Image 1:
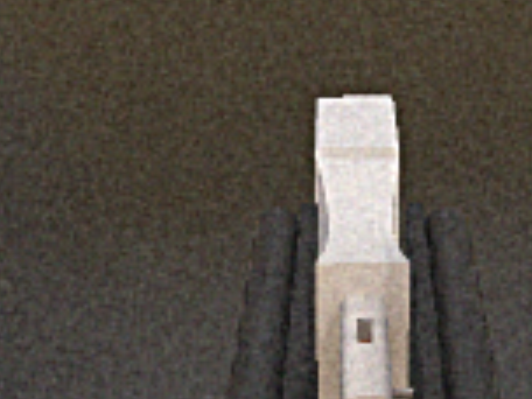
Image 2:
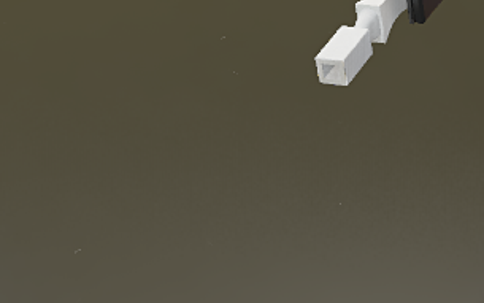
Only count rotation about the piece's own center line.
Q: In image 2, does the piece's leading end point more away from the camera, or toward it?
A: Toward
